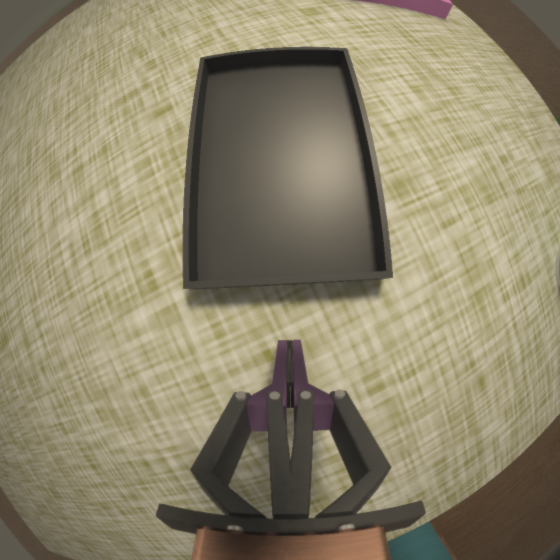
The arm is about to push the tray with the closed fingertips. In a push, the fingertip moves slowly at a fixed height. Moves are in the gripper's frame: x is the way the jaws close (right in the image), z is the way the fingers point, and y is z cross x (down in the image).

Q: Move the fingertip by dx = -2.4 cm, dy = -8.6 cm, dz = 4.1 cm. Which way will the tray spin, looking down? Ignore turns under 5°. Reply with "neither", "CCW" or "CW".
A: CW

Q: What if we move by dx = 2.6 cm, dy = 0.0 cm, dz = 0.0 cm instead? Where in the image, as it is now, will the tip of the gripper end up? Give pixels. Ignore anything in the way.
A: [331, 352]

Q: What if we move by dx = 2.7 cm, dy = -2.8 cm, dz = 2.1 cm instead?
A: [332, 296]

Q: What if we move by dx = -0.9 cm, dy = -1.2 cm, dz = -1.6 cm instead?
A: [271, 355]

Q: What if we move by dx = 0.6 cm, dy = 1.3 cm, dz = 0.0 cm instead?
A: [299, 369]
